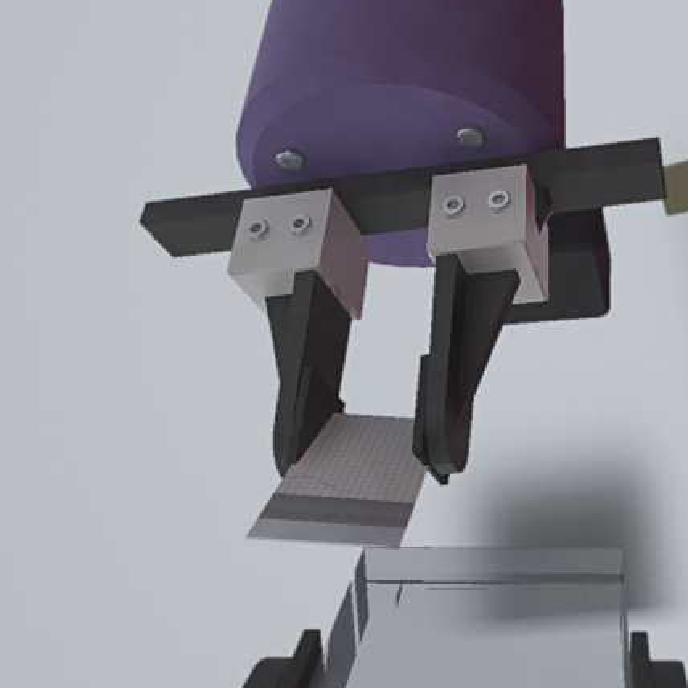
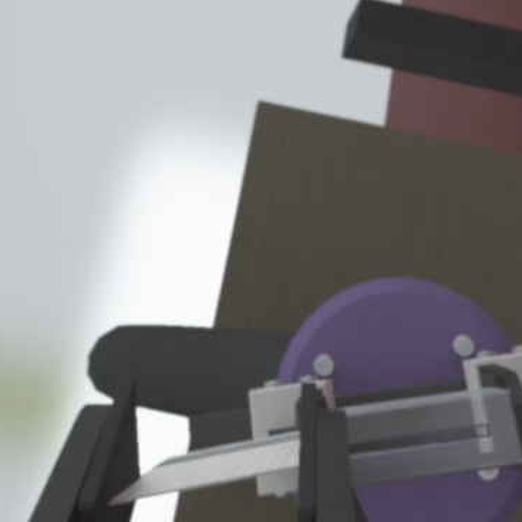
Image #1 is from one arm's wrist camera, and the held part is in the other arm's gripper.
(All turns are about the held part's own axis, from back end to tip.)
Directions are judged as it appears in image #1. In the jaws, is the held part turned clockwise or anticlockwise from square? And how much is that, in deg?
Clockwise, 12 degrees
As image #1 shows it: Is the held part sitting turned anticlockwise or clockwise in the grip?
Clockwise
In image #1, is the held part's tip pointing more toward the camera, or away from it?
Toward
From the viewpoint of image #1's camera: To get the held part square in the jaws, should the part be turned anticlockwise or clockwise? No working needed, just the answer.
Anticlockwise
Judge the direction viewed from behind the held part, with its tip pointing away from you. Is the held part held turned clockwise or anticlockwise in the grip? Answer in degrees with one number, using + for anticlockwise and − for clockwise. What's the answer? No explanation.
+12
